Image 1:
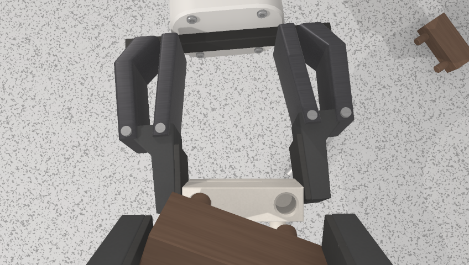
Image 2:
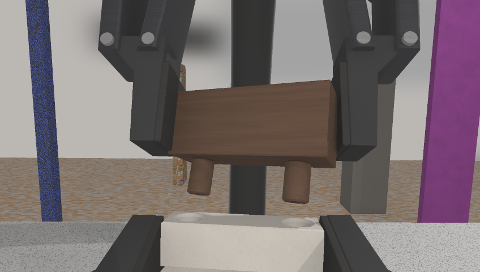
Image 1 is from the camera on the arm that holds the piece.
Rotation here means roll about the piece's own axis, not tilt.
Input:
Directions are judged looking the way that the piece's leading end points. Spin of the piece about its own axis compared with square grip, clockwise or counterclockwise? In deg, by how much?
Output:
clockwise, 21°
